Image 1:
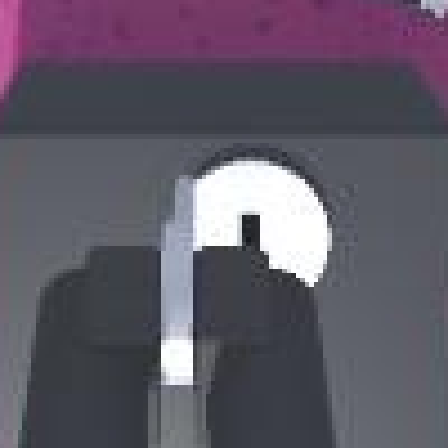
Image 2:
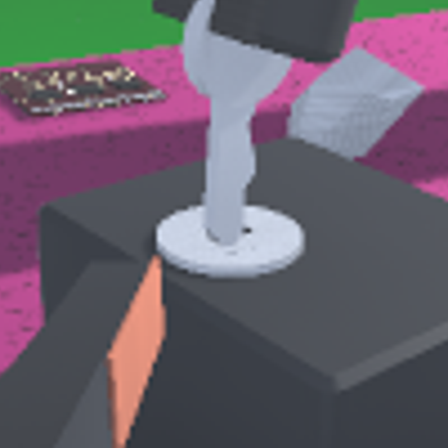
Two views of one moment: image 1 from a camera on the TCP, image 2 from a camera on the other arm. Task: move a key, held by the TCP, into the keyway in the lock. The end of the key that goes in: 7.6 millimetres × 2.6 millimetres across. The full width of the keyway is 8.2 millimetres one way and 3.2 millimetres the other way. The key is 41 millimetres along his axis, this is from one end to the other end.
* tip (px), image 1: (186, 194)
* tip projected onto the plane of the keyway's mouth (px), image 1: (186, 181)
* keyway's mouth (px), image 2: (230, 234)
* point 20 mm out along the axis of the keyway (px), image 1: (259, 300)
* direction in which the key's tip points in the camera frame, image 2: [-0.10, 0.92, 0.39]

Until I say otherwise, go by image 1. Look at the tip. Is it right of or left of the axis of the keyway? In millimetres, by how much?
left, 9.2 mm

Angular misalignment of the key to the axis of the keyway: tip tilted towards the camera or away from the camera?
towards

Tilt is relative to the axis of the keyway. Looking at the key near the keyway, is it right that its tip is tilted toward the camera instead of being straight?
Yes
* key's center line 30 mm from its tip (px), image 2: (241, 52)
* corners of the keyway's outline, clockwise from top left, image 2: (204, 237), (243, 224), (255, 230), (216, 243)
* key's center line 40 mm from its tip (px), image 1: (176, 338)
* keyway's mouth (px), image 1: (250, 239)
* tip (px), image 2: (226, 242)
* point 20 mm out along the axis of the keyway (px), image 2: (232, 119)

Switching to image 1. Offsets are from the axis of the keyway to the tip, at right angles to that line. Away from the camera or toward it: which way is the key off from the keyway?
toward

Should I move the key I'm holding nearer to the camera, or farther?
I should move it farther.
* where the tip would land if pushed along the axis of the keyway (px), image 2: (225, 270)
